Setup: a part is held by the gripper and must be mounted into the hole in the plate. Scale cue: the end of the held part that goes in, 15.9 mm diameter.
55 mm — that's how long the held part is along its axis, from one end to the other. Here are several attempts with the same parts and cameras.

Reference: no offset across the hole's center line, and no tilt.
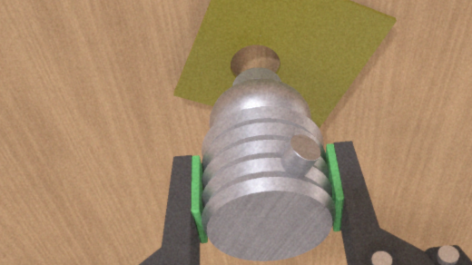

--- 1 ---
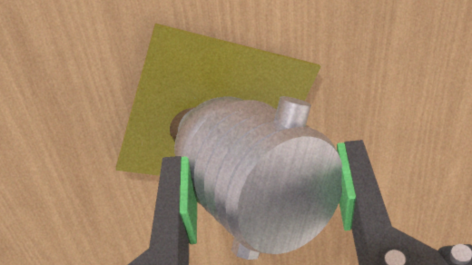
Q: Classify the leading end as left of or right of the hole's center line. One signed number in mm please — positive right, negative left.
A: 1.5
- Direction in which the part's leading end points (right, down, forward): [-0.53, -0.41, 0.74]

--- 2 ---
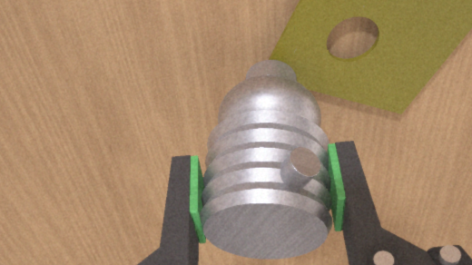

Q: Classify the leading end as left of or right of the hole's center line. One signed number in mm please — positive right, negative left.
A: -27.5
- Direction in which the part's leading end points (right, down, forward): [0.03, -0.86, 0.51]
